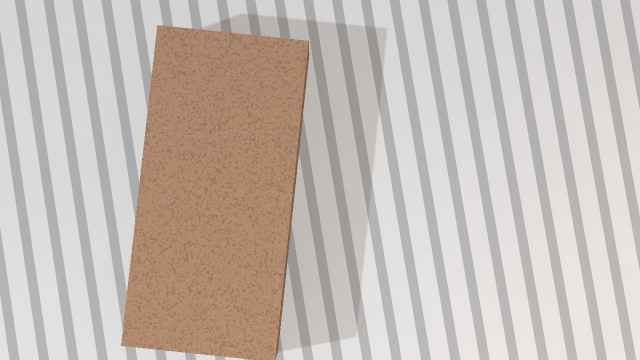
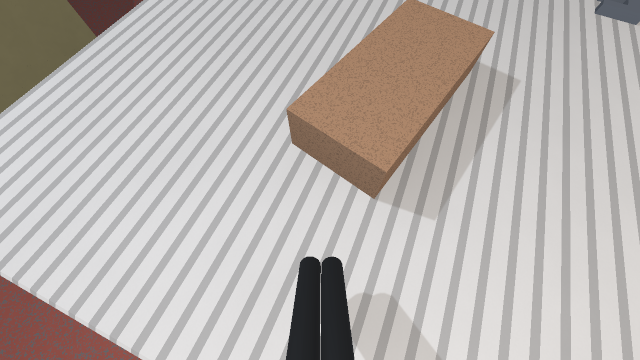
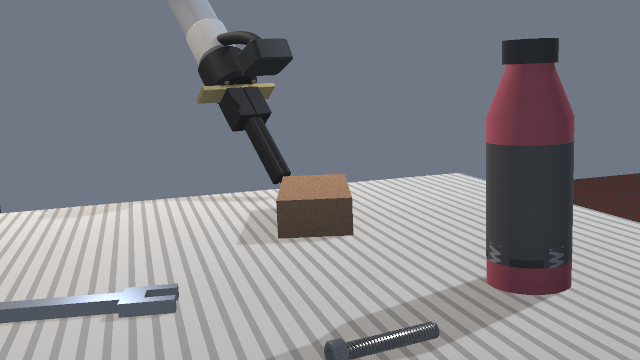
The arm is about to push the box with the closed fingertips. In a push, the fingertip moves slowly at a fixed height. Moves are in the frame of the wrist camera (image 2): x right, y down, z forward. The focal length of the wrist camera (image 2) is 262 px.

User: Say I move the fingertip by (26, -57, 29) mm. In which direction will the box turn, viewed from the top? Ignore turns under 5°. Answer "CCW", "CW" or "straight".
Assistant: straight

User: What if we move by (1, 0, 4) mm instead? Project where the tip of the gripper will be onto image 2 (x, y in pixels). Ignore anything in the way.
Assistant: (323, 272)

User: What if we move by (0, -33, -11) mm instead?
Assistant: (321, 196)

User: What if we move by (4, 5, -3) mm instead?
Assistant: (331, 290)

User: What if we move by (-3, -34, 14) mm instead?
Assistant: (314, 190)

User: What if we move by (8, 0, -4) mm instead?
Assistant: (342, 279)

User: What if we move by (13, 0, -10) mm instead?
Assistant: (357, 286)
